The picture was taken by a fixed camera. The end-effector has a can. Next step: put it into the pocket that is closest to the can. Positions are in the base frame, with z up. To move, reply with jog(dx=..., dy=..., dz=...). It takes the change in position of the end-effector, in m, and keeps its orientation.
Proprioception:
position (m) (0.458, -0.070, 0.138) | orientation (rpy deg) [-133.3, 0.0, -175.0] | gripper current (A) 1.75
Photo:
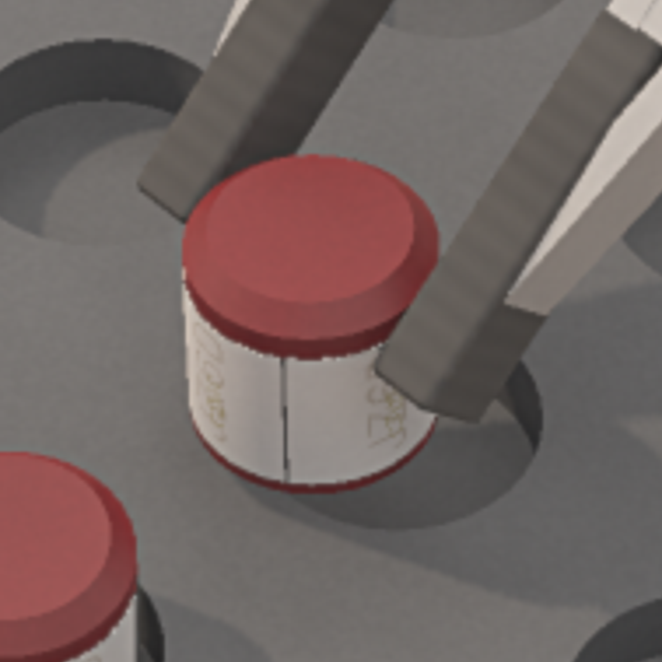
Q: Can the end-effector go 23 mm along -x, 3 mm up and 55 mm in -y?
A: jog(dx=-0.023, dy=-0.055, dz=0.003)
